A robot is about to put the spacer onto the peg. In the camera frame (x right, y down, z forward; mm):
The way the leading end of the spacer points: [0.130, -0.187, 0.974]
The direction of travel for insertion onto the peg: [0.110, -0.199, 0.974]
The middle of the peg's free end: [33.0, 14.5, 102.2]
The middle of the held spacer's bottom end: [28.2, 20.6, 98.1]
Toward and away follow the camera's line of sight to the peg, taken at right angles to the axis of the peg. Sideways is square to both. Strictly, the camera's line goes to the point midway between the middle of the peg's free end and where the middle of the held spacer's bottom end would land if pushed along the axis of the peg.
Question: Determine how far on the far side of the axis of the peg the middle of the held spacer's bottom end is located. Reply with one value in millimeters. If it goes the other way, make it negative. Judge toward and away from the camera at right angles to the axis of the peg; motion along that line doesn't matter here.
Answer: +2.6
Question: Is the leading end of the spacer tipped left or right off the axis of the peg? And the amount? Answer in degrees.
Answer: right, 1°
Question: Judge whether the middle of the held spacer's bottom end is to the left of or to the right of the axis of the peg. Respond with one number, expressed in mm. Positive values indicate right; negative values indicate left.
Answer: -6.1
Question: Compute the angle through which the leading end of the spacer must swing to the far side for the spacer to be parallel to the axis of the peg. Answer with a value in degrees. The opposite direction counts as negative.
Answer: -1
